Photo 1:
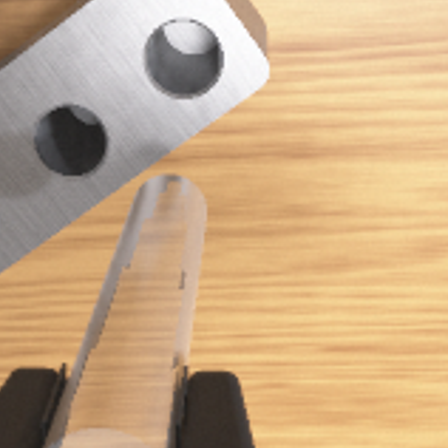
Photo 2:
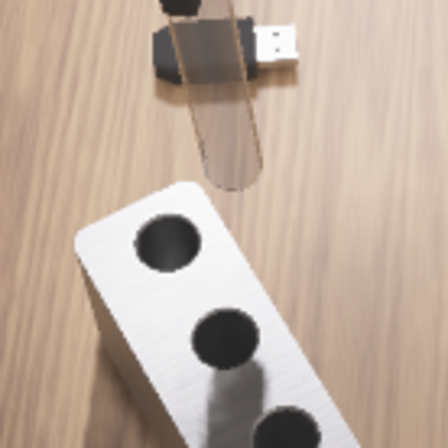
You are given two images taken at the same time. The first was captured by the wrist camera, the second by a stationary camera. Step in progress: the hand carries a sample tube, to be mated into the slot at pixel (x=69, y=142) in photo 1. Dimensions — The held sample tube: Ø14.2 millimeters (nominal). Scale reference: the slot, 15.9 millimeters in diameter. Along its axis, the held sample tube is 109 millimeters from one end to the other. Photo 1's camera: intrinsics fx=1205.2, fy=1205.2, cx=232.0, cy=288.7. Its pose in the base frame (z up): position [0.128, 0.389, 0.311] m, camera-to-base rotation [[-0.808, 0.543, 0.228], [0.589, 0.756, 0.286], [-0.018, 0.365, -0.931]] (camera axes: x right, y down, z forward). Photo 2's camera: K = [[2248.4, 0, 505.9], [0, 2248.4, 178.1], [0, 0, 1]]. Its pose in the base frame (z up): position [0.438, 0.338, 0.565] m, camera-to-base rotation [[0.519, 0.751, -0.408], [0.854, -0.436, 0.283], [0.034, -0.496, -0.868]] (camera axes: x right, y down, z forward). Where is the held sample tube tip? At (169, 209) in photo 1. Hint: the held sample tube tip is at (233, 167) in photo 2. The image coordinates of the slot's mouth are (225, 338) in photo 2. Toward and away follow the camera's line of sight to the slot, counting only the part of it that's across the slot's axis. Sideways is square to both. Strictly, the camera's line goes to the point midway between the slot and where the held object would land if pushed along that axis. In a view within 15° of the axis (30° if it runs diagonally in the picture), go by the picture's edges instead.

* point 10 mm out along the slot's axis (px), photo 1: (63, 154)
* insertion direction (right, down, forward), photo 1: [0.02, -0.37, 0.93]
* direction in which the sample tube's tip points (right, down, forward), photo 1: [0.02, -0.33, 0.94]
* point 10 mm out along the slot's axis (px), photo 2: (222, 320)
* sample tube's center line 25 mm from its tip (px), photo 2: (222, 112)
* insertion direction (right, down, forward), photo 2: [-0.03, 0.50, 0.87]
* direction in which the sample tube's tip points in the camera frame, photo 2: [0.00, 0.50, 0.87]
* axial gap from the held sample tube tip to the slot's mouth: 43.1 mm
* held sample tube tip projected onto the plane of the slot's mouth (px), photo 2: (245, 251)
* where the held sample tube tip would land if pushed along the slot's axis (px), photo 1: (182, 150)
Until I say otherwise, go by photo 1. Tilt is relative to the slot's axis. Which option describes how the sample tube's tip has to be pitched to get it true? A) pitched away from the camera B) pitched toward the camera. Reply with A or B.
B
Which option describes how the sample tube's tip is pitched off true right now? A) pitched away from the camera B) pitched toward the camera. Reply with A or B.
A
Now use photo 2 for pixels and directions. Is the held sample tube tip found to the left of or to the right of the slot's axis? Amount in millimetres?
8.5 mm right
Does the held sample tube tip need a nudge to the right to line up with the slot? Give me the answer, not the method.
no
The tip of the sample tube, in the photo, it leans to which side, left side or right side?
right
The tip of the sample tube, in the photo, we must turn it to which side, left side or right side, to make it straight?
left
